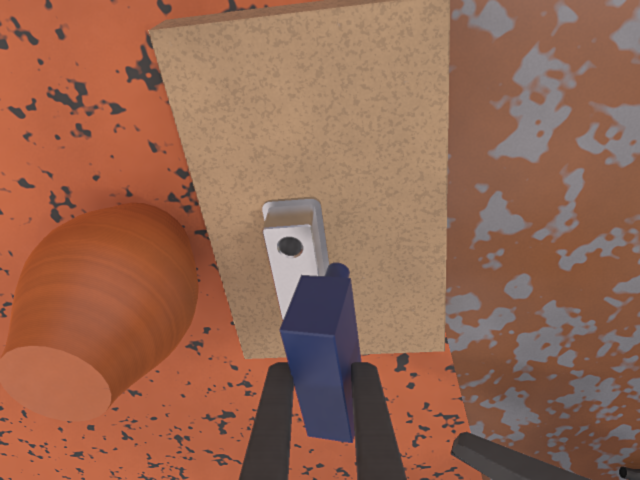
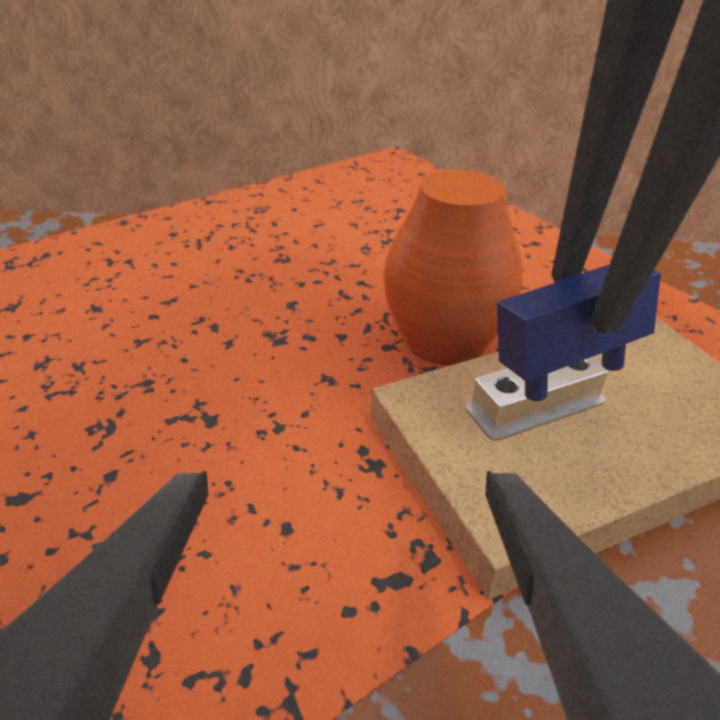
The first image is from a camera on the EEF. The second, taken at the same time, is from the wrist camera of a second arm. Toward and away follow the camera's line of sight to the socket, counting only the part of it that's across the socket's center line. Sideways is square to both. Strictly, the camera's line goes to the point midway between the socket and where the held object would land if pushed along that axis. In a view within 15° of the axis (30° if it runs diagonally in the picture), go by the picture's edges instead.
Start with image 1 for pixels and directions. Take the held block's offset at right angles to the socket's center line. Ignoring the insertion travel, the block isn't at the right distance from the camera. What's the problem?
It's too close to the camera.
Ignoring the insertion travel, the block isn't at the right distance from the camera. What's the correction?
Move it farther from the camera.
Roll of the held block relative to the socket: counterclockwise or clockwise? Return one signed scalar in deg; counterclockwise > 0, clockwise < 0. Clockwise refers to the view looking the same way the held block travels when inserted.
0
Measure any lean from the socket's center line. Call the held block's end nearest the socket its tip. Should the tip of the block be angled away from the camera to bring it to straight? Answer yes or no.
yes
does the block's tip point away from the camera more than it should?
no
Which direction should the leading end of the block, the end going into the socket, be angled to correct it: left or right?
left
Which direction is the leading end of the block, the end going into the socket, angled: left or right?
right
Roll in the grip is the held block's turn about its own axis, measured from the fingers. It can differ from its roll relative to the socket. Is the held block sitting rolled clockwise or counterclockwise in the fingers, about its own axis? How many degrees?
8 degrees counterclockwise
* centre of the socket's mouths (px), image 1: (297, 283)
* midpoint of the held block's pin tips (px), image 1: (343, 304)
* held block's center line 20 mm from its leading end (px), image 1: (329, 354)
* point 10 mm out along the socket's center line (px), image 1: (293, 303)
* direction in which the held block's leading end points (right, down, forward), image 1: [0.23, -0.62, 0.75]
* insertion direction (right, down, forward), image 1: [0.06, -0.56, 0.83]
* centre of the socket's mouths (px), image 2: (542, 373)
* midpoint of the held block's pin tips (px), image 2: (575, 380)
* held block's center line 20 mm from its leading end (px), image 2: (577, 325)
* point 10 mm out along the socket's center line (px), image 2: (548, 351)
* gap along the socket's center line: 1.00 cm
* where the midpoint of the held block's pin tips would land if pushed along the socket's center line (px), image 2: (568, 404)
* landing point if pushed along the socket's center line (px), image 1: (344, 284)
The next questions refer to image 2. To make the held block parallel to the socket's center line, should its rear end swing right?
yes
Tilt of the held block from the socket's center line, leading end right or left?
right
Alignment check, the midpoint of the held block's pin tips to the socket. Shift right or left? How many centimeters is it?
1.04 cm left
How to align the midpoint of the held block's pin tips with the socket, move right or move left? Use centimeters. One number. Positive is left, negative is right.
1.04
